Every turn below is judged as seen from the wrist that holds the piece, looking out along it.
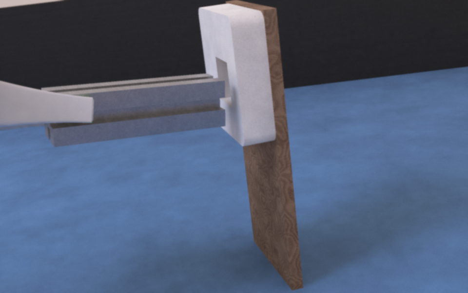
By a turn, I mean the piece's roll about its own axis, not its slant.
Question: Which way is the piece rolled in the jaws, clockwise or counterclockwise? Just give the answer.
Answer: clockwise
